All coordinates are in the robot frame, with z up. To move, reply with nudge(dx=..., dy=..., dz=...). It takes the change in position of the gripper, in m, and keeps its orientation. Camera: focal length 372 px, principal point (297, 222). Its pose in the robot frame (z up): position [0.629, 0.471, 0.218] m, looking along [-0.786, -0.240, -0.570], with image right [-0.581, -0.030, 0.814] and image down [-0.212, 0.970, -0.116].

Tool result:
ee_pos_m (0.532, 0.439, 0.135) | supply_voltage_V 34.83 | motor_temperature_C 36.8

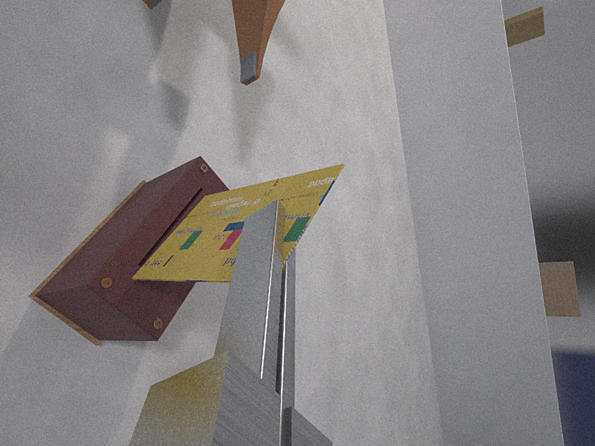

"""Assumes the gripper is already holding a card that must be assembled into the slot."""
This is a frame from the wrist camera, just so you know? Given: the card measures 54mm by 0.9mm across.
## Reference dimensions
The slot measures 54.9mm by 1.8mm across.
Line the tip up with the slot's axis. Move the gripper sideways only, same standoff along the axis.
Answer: nudge(dx=-0.005, dy=-0.007, dz=0.000)
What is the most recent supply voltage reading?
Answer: 34.83 V
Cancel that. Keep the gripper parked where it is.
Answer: nudge(dx=0.000, dy=0.000, dz=0.000)
